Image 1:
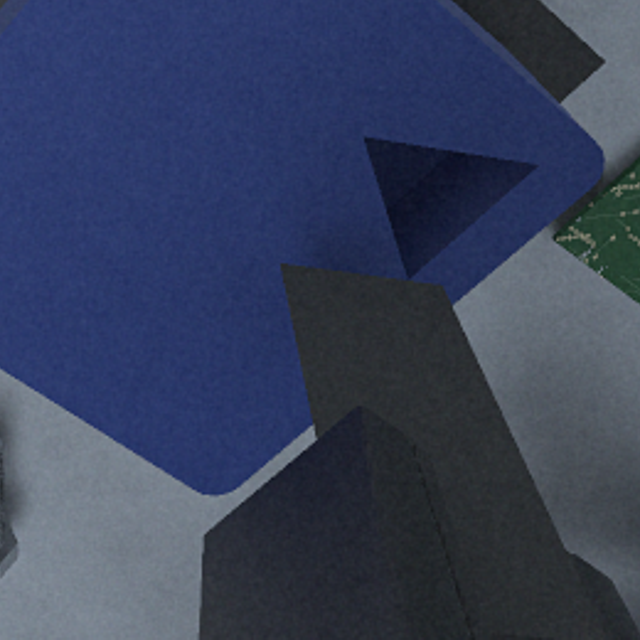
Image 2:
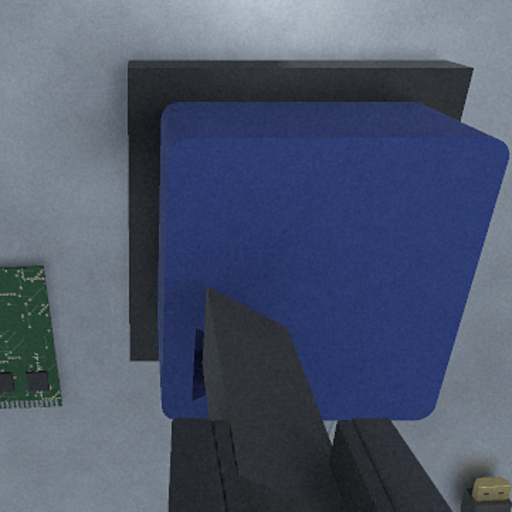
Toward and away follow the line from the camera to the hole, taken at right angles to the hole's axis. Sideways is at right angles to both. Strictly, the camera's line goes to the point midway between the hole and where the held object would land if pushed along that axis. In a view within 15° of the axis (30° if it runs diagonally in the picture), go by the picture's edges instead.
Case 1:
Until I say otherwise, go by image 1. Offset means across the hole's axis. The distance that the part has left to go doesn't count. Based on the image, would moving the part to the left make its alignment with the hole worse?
Yes
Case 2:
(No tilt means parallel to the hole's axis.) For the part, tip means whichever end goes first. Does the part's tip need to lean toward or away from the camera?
It needs to lean away from the camera.
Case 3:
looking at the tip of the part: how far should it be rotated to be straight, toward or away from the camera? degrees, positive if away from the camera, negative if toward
+2.0°
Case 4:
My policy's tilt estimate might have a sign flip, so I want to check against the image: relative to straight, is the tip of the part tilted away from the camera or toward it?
The tip is tilted toward the camera.
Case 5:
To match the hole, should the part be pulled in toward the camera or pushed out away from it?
Pulled in
